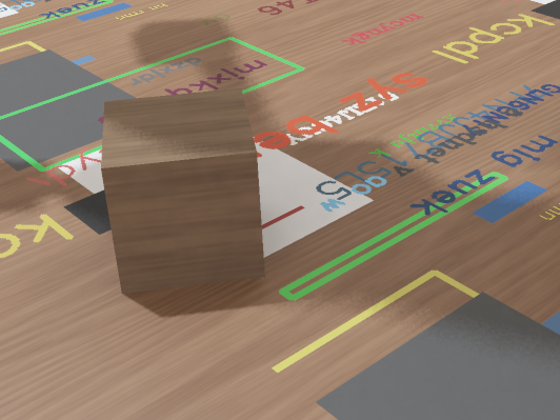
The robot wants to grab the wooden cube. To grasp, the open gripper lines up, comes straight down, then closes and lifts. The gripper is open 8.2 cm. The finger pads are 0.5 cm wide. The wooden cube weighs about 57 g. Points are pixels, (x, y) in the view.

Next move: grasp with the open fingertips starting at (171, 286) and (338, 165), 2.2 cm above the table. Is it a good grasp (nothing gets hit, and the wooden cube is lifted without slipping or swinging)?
No
